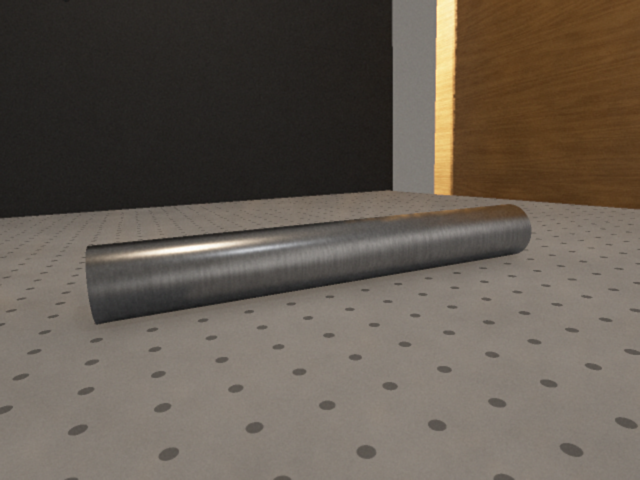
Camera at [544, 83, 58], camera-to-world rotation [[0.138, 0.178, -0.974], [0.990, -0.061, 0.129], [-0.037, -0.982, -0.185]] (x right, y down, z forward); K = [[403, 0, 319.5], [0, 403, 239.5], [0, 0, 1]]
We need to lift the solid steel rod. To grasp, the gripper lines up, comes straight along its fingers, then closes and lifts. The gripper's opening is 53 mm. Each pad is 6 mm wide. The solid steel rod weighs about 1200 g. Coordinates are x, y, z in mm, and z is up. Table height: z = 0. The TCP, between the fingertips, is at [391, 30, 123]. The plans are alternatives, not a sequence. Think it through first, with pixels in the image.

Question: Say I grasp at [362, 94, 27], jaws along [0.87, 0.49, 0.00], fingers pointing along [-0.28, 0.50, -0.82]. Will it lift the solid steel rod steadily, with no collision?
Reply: Open fingertips: [261, 228] and [325, 241]
Their height above the table: 27 mm
Way in: clear.
The fingers overlap it by 7 mm from their tips.
They meet a corner or a slope.
That's too steep for friction to hold.
Answer: No

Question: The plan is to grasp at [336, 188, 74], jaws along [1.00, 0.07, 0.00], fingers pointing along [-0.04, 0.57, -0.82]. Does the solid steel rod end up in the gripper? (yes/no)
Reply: Open fingertips: [436, 131] and [492, 122]
Their height above the table: 74 mm
Way in: clear.
Between the pads: nothing. They close 52 mm short of it.
Answer: no

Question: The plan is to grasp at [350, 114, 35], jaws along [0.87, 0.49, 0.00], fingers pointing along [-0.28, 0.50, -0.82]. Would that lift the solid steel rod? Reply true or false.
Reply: Open fingertips: [298, 207] and [366, 214]
Their height above the table: 35 mm
Way in: clear.
Between the pads: nothing. They close 4 mm short of it.
Answer: false
